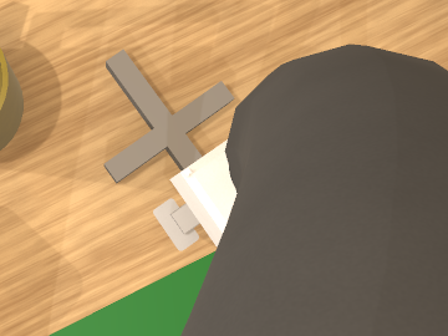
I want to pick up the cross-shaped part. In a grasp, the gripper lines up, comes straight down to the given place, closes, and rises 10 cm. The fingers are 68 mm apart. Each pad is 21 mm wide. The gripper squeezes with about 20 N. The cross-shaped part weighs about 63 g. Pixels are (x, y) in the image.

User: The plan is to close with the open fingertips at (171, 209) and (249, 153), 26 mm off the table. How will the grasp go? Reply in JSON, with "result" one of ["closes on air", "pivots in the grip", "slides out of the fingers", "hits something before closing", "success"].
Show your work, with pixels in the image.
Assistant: Way in: clear.
Between the pads: nothing. They close 6 mm short of it.
Answer: {"result": "closes on air"}
